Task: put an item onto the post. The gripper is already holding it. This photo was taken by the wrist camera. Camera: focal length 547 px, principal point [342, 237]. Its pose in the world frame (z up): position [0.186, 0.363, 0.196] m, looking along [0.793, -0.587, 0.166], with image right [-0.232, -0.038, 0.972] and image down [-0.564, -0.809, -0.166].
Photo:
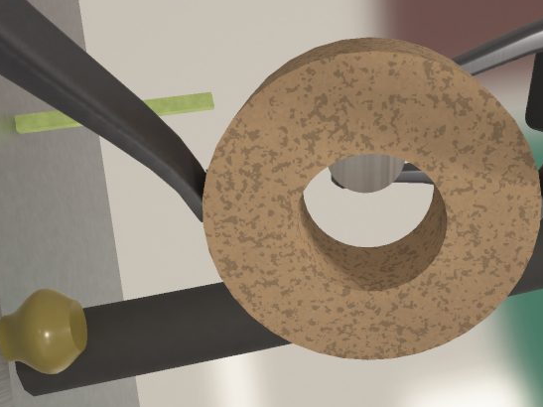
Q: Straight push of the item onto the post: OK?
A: Yes. It's lined up and straight, so push it straight on.
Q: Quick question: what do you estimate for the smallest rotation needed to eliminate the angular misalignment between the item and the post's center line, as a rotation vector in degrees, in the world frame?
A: [0, 0, 0]
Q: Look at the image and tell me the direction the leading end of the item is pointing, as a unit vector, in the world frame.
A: [0.96, -0.16, 0.24]
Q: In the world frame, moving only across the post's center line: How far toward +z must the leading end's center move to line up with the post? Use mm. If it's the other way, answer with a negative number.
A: 0.0
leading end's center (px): [368, 189]
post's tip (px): [365, 156]
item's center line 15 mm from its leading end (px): [370, 218]
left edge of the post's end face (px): [326, 159]
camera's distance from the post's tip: 14.2 cm
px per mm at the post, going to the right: 3.9
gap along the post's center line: 23.0 mm
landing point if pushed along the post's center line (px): [365, 156]
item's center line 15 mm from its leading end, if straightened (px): [370, 218]
